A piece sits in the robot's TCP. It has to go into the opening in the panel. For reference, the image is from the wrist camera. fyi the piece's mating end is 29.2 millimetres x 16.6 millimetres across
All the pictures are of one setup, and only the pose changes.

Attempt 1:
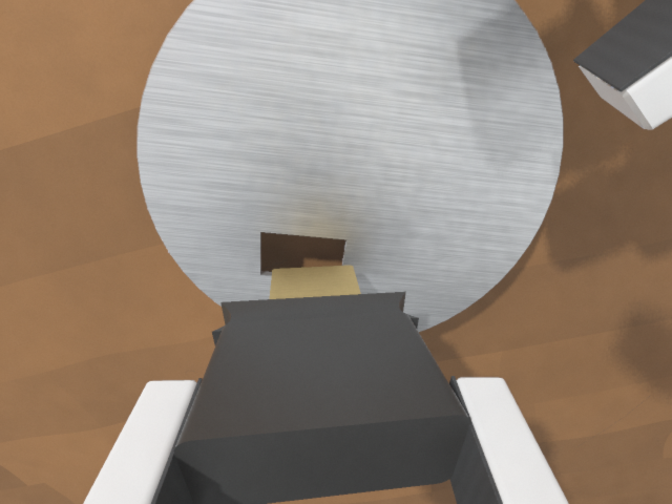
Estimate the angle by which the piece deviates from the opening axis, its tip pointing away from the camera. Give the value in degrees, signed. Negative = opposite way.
+3

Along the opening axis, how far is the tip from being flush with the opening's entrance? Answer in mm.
8.4 mm

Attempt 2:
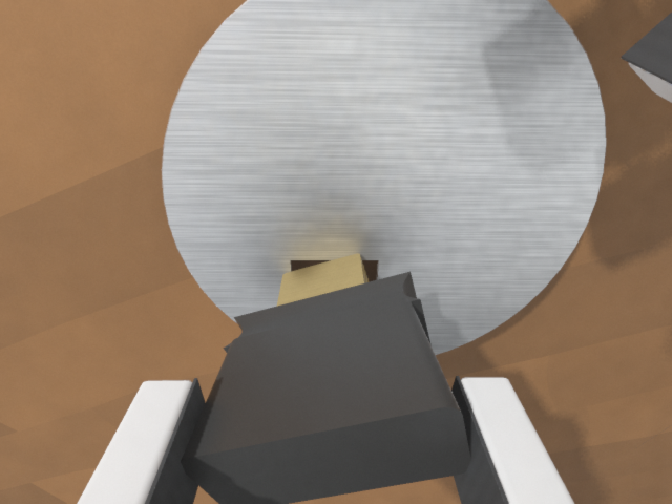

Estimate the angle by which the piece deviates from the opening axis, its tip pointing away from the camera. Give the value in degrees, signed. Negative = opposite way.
0

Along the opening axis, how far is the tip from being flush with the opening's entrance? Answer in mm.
0.1 mm

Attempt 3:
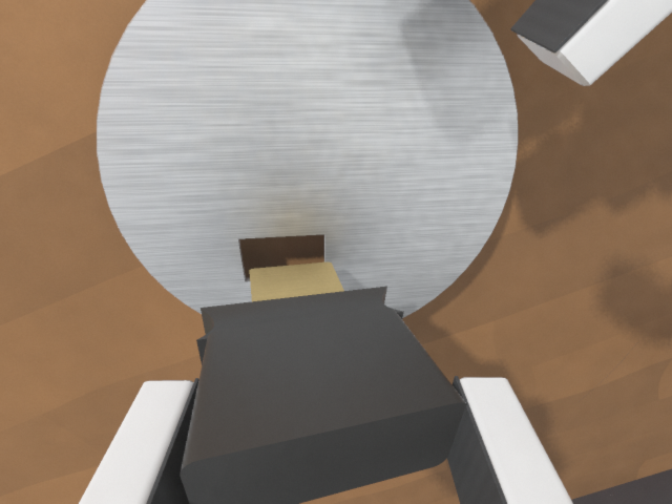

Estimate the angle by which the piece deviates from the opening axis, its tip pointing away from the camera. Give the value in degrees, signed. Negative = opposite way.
+1

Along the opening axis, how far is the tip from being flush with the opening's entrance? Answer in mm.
10.5 mm

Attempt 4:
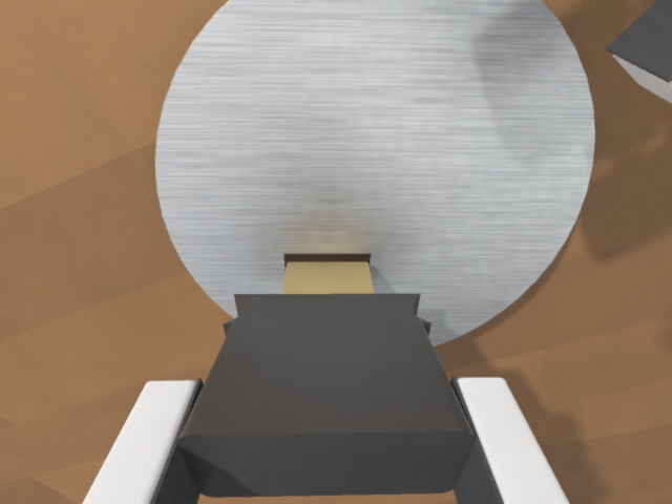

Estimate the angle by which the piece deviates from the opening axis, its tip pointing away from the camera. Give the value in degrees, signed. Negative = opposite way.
0

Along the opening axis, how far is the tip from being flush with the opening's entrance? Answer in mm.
2.6 mm

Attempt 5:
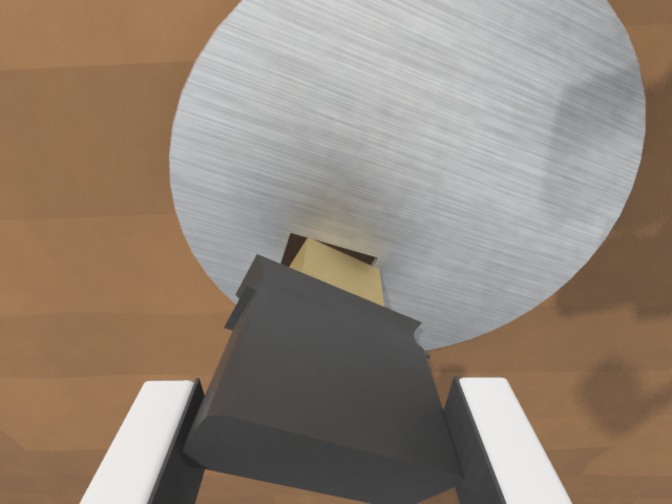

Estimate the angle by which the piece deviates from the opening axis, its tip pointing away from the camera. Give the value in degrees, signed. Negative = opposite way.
0

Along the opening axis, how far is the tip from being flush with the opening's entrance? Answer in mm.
0.2 mm

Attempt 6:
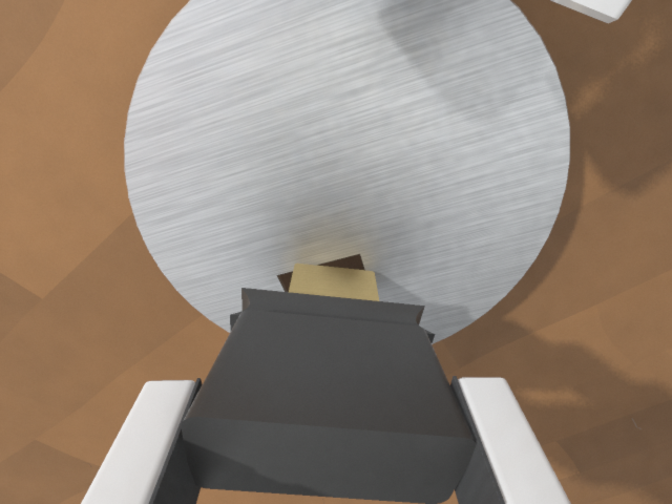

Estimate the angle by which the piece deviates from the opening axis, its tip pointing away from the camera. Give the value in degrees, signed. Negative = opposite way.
+2

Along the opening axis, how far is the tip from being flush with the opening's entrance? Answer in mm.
0.8 mm

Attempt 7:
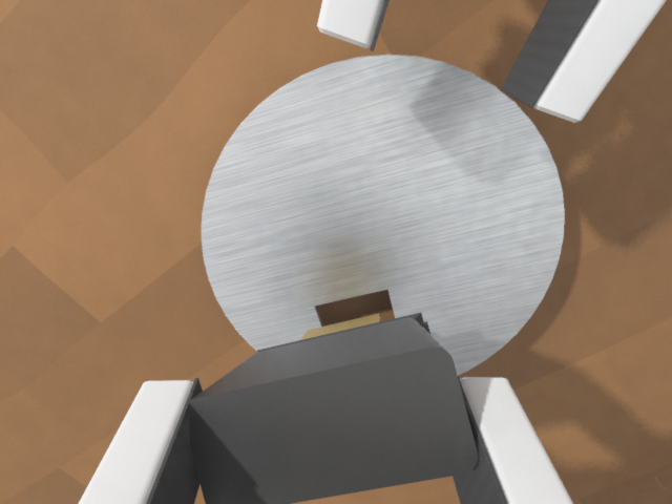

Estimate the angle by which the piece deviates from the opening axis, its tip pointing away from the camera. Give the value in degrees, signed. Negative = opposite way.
+21

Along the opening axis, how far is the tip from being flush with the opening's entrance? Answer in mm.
14.2 mm

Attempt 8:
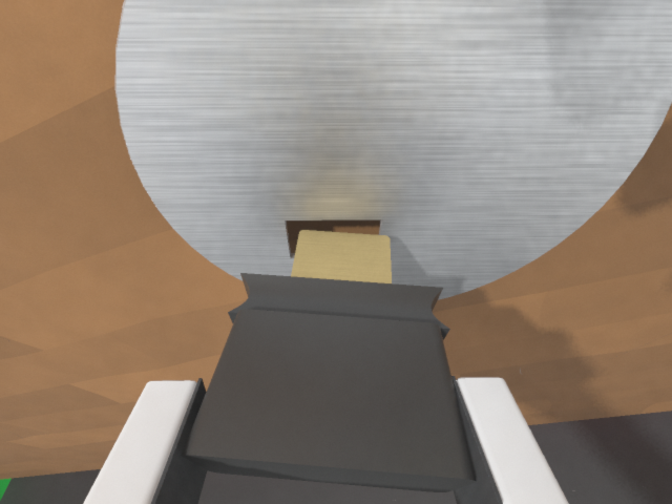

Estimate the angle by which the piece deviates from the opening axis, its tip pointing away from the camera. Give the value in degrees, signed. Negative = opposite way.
0

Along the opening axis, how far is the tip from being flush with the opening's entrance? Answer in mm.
3.9 mm
